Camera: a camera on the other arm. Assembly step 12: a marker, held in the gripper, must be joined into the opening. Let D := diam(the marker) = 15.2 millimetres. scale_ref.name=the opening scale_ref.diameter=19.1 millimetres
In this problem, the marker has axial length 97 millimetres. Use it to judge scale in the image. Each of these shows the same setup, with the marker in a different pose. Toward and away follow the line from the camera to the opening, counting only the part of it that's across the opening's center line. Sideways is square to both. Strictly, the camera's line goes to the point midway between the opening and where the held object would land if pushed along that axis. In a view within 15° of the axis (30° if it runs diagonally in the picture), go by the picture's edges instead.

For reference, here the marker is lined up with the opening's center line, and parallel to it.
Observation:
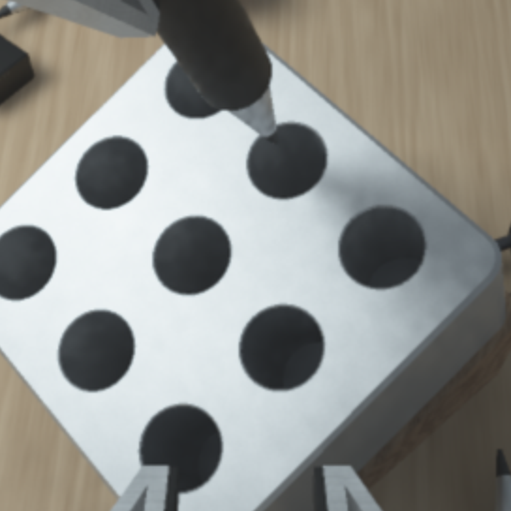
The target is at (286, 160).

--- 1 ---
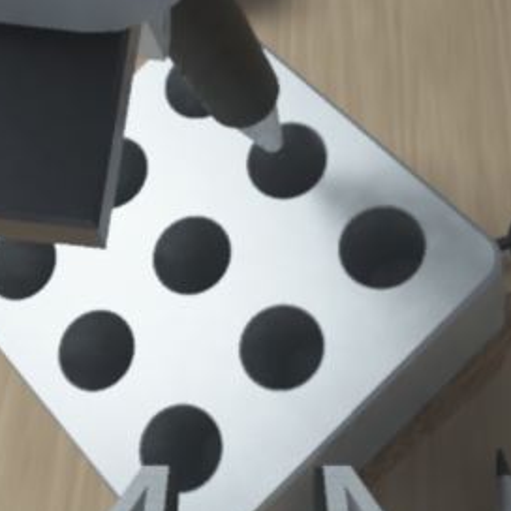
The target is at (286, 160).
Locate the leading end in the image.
(281, 156)
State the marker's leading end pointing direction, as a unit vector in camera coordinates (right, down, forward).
[0.27, 0.29, 0.92]

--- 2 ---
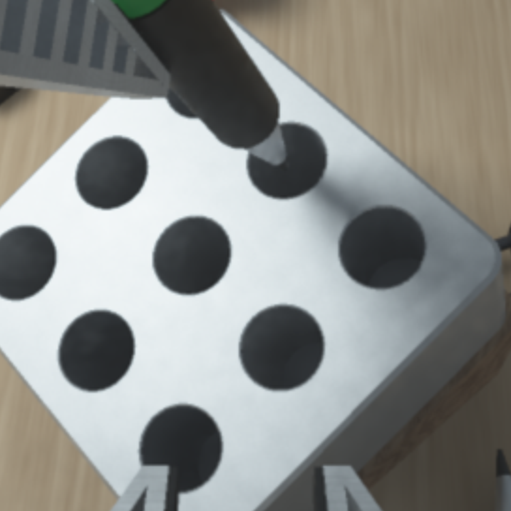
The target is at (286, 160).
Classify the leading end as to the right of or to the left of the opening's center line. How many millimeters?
1.0 mm left
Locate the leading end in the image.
(285, 167)
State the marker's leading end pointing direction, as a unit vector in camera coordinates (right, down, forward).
[0.30, 0.25, 0.92]

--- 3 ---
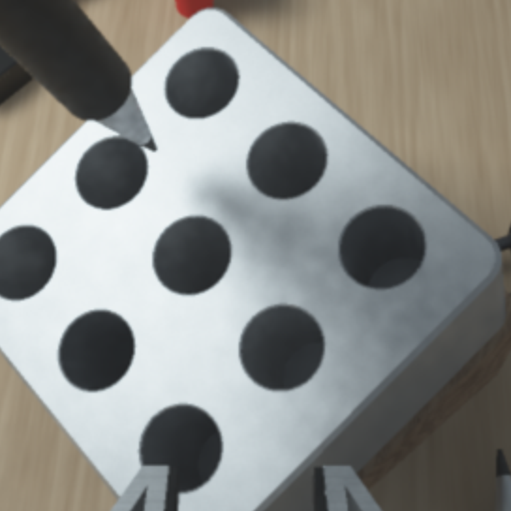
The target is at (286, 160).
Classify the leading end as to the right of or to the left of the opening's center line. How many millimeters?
28.9 mm left
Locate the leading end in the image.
(154, 149)
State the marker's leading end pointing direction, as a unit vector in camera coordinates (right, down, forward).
[0.27, 0.29, 0.92]

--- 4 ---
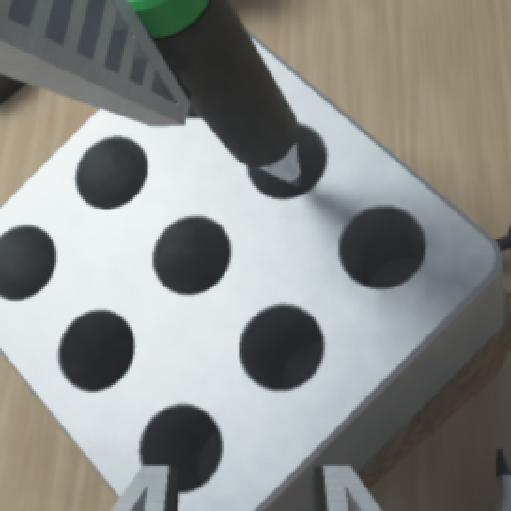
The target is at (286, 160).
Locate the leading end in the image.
(297, 183)
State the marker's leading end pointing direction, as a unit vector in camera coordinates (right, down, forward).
[0.27, 0.26, 0.93]

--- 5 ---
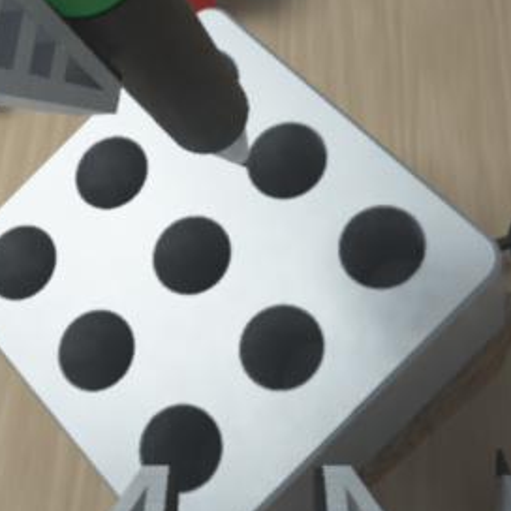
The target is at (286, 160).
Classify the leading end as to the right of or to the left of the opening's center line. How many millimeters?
1.8 mm left
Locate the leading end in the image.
(247, 164)
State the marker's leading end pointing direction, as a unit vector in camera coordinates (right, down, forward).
[0.22, 0.19, 0.96]

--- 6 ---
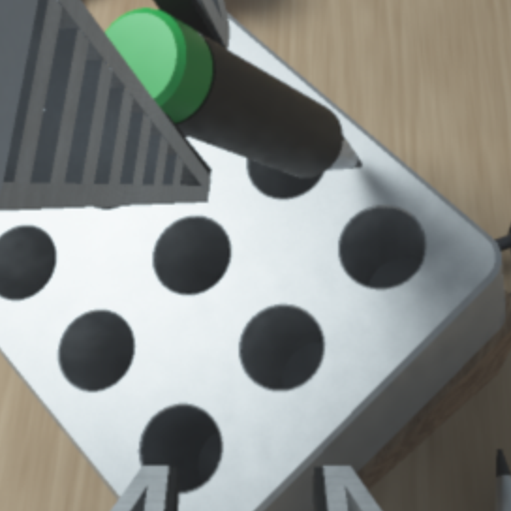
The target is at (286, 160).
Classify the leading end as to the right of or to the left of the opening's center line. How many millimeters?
14.6 mm right
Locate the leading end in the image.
(359, 164)
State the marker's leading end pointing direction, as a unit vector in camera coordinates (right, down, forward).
[0.43, 0.07, 0.90]
